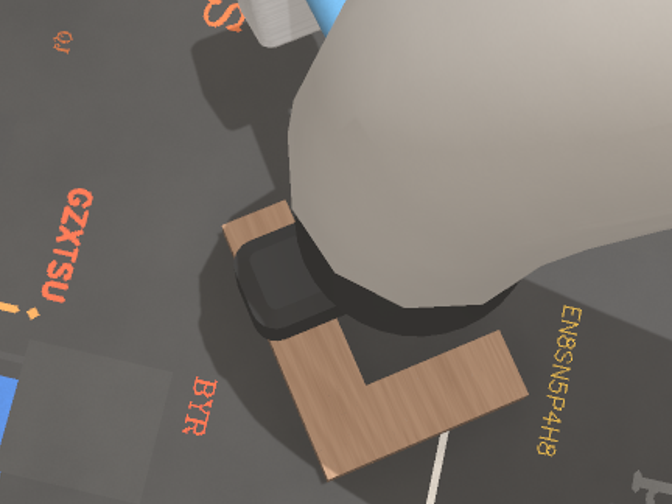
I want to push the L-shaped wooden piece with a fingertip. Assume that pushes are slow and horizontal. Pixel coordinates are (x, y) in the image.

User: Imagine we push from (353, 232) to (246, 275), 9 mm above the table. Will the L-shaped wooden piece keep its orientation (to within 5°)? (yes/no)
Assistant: no
